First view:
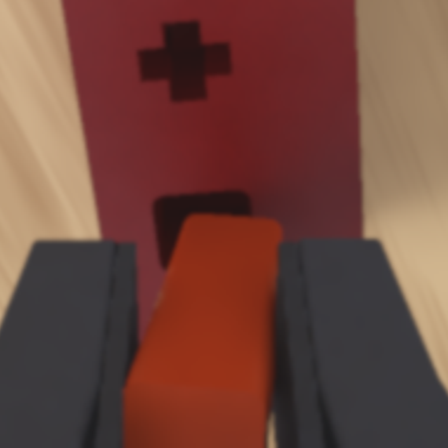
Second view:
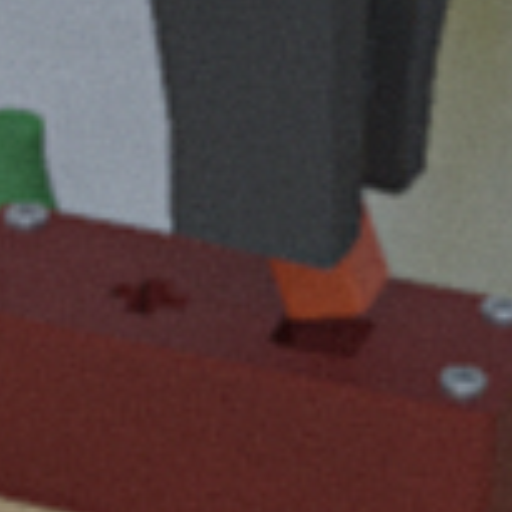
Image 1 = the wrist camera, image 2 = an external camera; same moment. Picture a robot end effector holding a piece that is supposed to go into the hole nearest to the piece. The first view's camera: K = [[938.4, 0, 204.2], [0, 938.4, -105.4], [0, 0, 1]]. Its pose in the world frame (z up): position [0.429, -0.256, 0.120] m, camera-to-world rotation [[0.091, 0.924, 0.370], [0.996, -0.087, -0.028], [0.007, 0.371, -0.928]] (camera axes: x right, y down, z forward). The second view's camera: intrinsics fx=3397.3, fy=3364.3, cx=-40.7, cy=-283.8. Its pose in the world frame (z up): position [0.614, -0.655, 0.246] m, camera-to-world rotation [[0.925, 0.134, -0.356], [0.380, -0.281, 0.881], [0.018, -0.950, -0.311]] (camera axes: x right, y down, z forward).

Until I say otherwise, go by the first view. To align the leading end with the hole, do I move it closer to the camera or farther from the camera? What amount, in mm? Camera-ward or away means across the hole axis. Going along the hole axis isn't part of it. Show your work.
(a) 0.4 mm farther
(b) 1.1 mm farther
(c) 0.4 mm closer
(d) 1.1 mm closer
The first view: leading end at (232, 264), hole at (204, 232)
The second view: leading end at (339, 293), hole at (322, 331)
Let g be the gap along the axis, d the offset away from the first view's camera, and s the offset to the right in the first view
s ≈ 3.2 mm
In the first view it looks 3.7 mm out along the axis: 0.66 g + 0.75 d - 0.01 s = 3.7
In the second view it looks 5.2 mm out along the axis: 0.88 g - 0.15 d + 0.45 s = 5.2
Solving: g = 4.5 mm, d = 1.1 mm
=> d
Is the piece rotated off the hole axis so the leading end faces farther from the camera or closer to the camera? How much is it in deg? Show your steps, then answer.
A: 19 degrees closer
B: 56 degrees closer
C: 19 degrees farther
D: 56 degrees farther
If it were straight, the piece would be seen about 43° from end-on
It's seen about 24° from end-on
Its rear end leans 43 - 24 = 19° closer to the camera, so its leading end points farther from the camera
=> C
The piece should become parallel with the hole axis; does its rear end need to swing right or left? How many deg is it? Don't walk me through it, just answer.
Right, 7 degrees
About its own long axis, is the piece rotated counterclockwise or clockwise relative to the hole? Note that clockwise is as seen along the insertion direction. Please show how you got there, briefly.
Across its leading end, its midline runs from (183, 261) to (281, 268)
Matched to the hole, that would run from (183, 265) to (281, 263)
So it's rolled about 5° clockwise
=> Clockwise
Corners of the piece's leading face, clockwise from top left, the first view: (184, 213), (282, 219), (280, 316), (182, 308)
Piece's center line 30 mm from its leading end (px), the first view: (200, 414)
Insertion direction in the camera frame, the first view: [-0.01, -0.37, 0.93]
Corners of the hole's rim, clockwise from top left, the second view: (292, 303), (378, 321), (353, 361), (265, 342)
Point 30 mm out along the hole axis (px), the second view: (334, 127)
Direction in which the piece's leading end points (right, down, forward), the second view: [0.34, 0.91, 0.25]
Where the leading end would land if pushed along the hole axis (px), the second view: (338, 323)
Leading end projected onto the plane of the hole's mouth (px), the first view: (231, 237)
